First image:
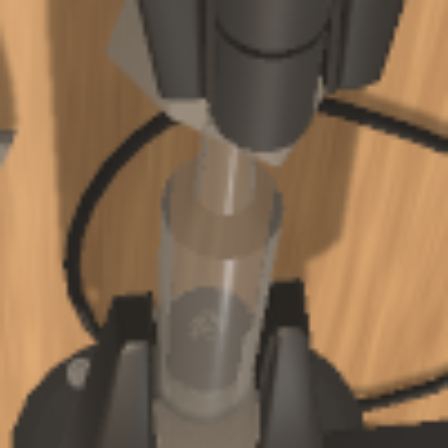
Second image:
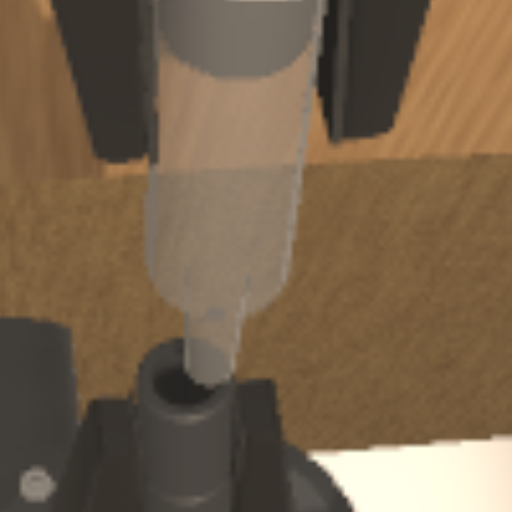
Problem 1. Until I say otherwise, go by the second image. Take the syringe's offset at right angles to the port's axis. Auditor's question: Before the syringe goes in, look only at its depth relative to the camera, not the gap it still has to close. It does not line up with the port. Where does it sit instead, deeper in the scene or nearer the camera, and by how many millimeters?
Deeper in the scene, 0.9 mm
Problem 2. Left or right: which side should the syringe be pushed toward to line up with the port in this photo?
left
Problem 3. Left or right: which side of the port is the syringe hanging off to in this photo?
right
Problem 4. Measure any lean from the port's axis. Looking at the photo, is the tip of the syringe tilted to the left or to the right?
To the left.
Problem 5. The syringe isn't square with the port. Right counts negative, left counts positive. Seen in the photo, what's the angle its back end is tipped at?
-2°
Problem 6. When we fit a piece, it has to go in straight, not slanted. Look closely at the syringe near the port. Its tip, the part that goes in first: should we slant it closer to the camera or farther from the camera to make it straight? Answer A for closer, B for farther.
A
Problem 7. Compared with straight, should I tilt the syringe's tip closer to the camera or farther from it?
Closer to the camera.
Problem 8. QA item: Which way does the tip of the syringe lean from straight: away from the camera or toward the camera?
The tip leans 2° away from the camera.
